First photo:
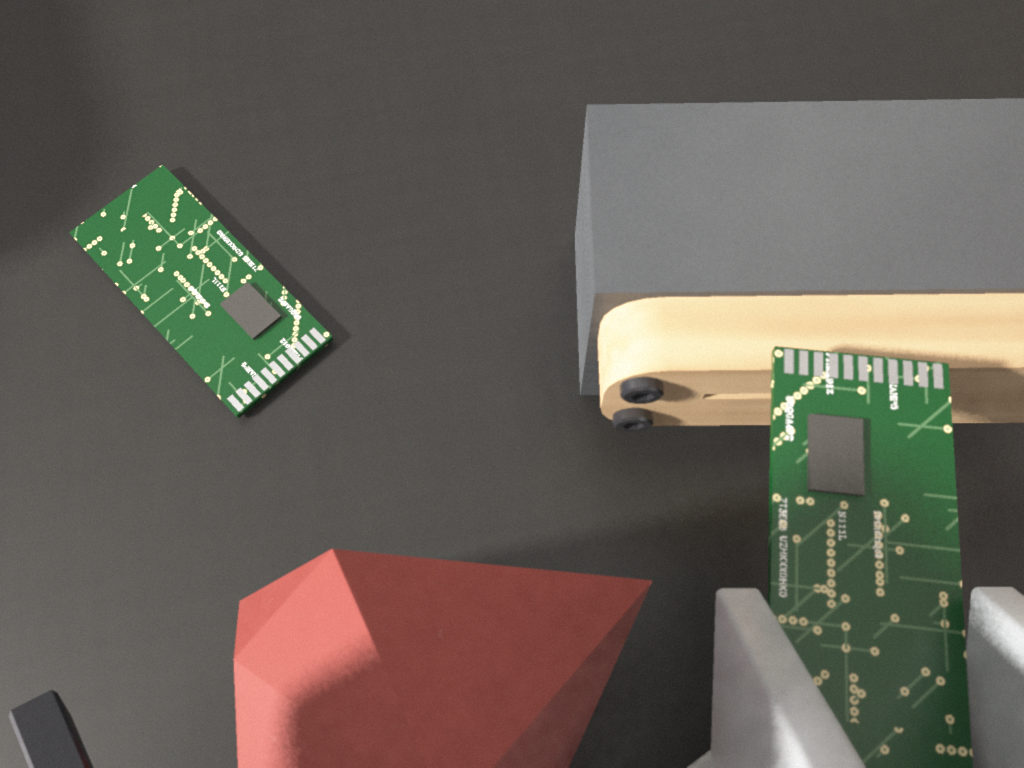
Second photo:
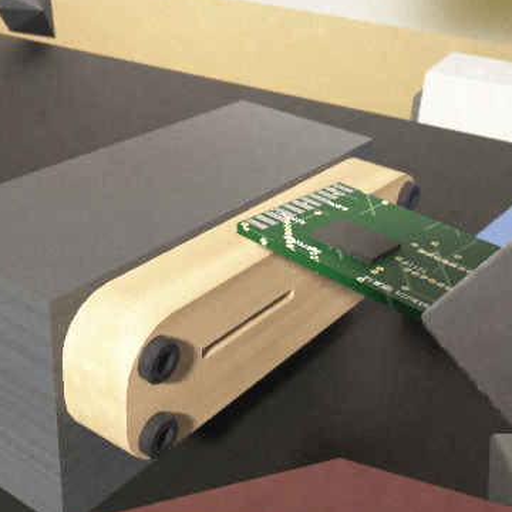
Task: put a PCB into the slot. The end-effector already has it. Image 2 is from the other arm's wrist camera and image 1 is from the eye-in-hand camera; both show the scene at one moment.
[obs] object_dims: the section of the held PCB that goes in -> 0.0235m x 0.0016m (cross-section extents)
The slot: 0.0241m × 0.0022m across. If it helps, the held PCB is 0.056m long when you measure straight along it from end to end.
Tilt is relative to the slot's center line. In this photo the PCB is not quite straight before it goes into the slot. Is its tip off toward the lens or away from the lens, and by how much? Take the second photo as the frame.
Away from the lens, 6°
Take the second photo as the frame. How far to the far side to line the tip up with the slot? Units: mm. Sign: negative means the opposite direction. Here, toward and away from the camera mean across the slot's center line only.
5.3
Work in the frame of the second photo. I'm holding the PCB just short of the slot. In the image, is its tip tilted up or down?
Up
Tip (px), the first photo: (859,356)
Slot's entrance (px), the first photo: (780,395)
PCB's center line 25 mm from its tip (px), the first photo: (863,533)
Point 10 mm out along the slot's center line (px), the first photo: (788,456)
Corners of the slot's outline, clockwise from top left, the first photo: (704,394), (860,392), (856,397), (702,399)
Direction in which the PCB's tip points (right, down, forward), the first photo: [0.12, -0.92, 0.38]
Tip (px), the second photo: (289,205)
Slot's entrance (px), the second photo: (251,321)
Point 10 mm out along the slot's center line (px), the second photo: (303,345)
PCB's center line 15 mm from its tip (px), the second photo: (369,240)
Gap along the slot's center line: 1.5 mm
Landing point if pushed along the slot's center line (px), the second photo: (281,202)
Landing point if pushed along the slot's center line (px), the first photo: (857,345)
